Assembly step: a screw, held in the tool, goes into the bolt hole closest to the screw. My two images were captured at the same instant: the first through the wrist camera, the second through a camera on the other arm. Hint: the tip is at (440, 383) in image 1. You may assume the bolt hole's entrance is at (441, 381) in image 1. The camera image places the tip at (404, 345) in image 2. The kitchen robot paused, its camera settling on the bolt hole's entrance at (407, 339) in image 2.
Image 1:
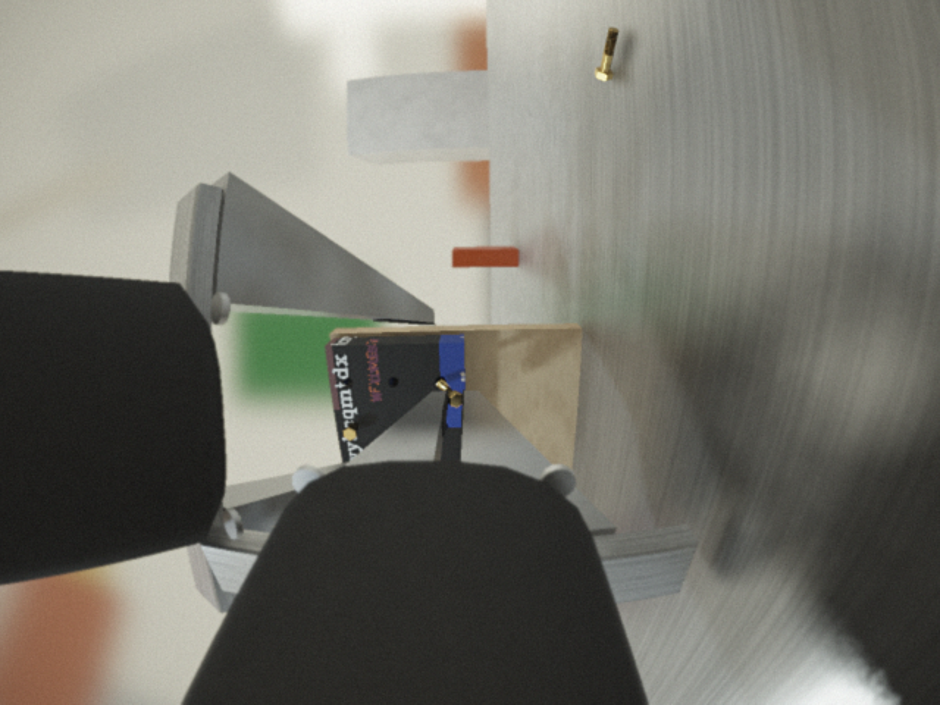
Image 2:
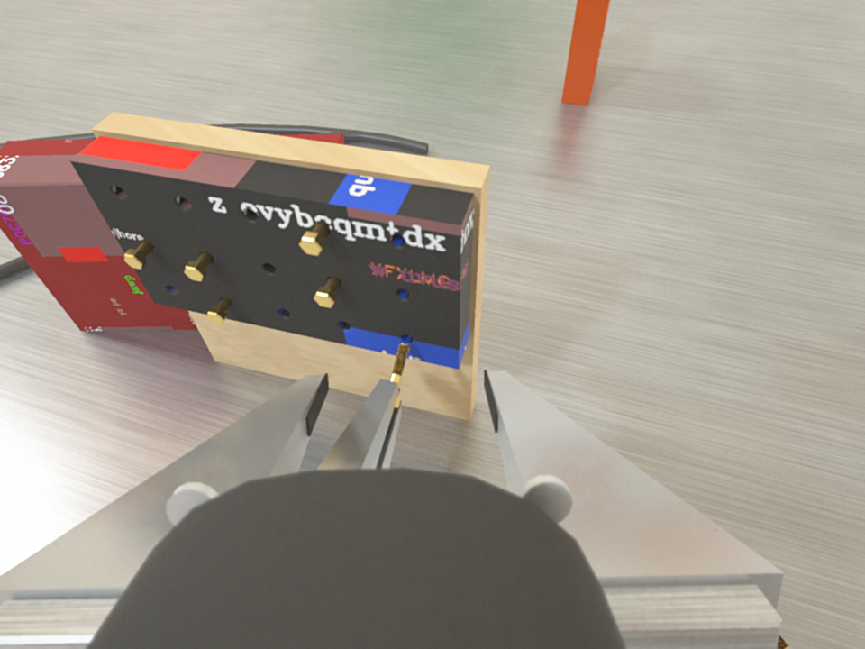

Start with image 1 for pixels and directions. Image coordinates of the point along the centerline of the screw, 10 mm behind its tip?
(450, 393)

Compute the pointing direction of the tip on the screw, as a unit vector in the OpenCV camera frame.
[-0.38, -0.26, 0.89]

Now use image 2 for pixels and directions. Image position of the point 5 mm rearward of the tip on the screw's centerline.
(399, 363)

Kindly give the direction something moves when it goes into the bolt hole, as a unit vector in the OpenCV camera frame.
[0.28, -0.74, 0.62]

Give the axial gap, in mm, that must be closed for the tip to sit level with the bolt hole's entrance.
2.0 mm

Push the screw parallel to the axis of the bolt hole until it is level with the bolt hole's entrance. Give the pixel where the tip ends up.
(407, 339)

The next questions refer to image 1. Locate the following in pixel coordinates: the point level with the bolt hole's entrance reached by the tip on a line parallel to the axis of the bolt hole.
(441, 381)

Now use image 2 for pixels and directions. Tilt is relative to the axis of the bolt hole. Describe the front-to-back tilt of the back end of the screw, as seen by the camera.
Leaning away from the camera

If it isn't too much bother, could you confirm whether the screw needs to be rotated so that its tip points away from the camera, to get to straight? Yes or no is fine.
Yes

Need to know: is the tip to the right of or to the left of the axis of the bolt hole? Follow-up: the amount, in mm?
0.0 mm

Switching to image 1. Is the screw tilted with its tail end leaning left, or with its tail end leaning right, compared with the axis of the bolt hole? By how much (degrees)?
21° right

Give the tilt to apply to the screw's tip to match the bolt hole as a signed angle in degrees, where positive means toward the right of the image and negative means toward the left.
+21°
